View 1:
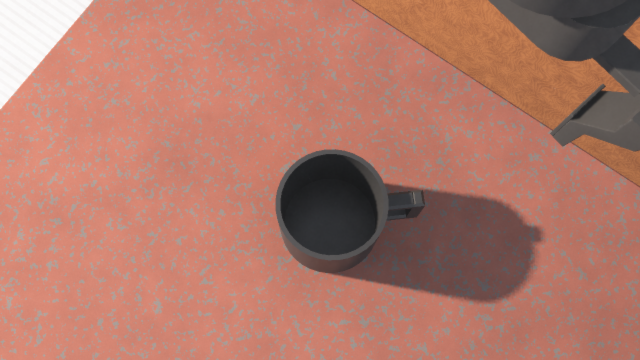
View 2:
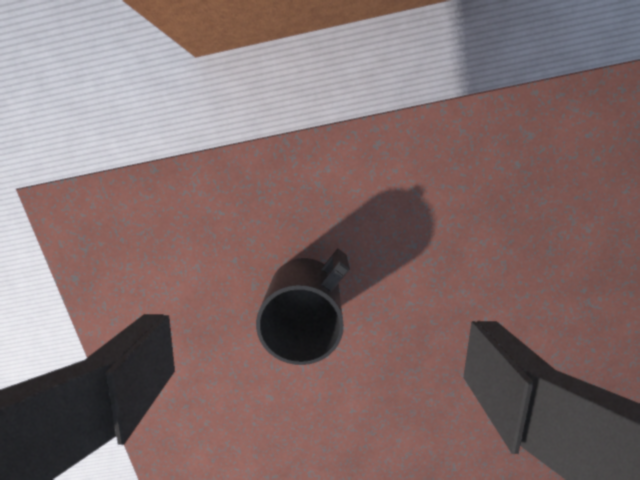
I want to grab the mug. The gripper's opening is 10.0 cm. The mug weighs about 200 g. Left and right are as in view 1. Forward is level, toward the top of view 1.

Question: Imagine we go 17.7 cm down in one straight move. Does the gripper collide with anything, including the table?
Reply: No
